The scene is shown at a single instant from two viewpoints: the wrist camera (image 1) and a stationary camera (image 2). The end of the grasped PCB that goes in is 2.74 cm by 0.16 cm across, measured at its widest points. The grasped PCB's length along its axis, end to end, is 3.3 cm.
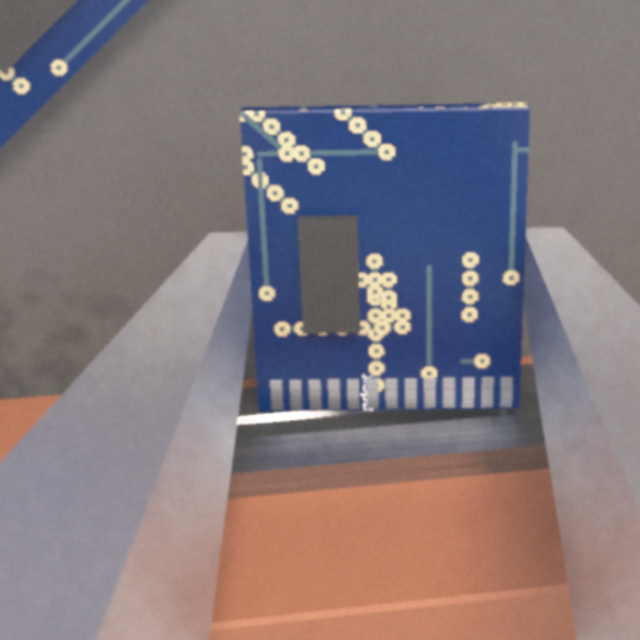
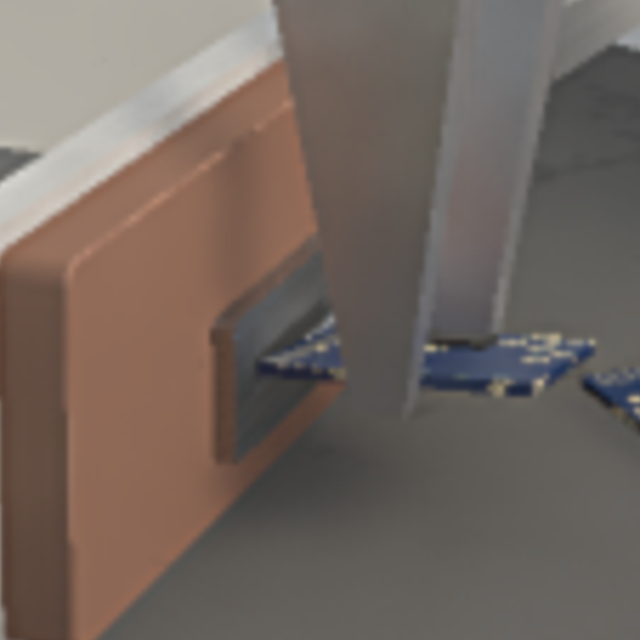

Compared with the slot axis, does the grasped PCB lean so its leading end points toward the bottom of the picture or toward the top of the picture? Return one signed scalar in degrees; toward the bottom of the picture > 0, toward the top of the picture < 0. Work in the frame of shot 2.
3

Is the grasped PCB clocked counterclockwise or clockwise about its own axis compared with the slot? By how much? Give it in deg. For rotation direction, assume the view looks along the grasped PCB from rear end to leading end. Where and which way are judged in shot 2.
clockwise, 9°

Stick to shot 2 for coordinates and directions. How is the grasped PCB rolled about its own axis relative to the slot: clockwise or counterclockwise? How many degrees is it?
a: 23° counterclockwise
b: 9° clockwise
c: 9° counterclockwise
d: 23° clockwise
b

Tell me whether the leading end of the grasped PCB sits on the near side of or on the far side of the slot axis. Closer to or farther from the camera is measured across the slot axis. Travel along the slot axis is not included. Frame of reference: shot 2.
near side

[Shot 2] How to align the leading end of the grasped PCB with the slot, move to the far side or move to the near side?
far side

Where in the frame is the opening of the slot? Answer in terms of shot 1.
(369, 416)

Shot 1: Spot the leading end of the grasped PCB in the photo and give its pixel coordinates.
(389, 407)

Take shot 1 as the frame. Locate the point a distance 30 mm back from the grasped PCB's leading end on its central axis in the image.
(385, 140)

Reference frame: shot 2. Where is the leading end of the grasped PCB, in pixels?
(296, 348)

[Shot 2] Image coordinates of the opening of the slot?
(301, 333)

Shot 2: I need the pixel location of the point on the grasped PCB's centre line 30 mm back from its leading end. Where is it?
(538, 365)

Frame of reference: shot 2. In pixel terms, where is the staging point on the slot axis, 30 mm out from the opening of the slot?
(539, 364)

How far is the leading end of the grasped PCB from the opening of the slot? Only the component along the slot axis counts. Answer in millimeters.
0.3 mm

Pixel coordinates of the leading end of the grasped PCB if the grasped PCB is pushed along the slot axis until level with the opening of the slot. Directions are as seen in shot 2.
(294, 348)

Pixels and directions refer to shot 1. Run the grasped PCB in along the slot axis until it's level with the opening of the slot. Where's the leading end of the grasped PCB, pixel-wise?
(389, 409)

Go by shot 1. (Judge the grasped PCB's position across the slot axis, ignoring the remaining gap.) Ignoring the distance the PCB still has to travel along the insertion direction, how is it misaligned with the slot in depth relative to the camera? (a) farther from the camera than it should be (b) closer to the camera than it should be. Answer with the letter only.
a
